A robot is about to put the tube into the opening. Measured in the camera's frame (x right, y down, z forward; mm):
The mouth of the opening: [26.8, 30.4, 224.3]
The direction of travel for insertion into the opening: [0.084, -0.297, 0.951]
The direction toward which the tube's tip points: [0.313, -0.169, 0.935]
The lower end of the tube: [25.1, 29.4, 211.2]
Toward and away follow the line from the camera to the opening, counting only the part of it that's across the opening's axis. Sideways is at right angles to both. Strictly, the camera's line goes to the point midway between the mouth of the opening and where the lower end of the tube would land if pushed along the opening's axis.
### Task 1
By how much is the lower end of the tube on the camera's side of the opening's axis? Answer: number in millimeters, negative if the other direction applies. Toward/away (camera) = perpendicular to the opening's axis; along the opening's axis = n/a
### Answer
+5
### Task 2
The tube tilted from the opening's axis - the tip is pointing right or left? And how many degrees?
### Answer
13 degrees right
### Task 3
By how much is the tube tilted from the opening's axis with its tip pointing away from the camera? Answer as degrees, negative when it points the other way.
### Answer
+8
